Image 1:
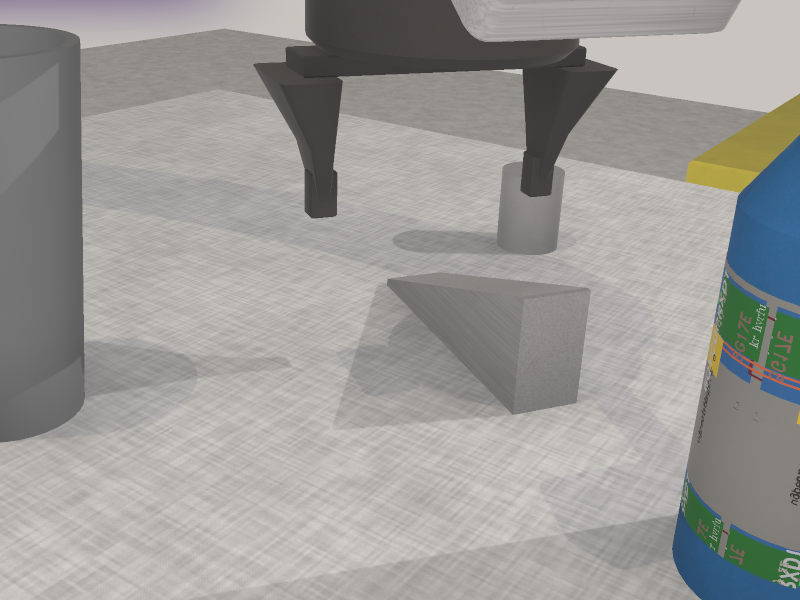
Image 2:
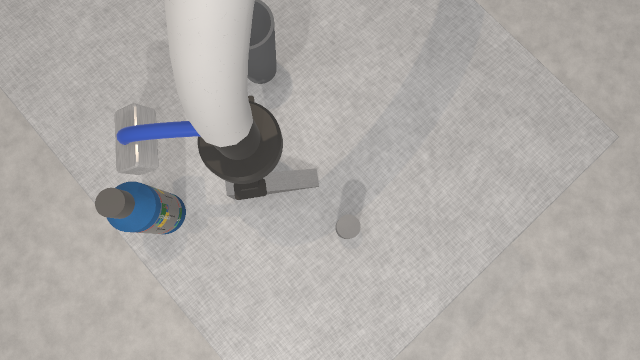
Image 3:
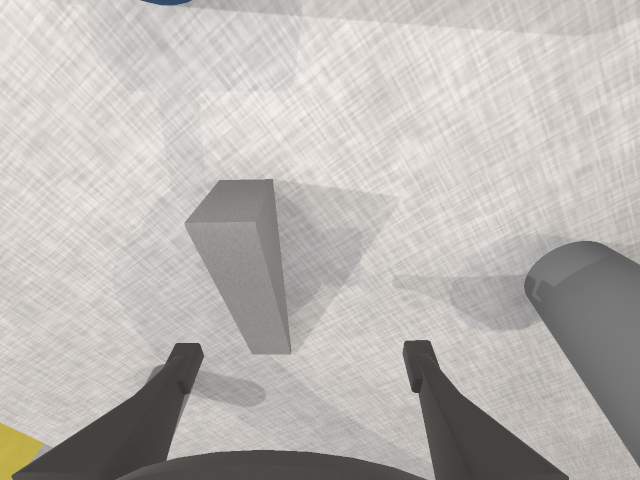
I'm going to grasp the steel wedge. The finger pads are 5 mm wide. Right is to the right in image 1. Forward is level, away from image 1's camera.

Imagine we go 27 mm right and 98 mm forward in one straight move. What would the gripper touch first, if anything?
Nothing
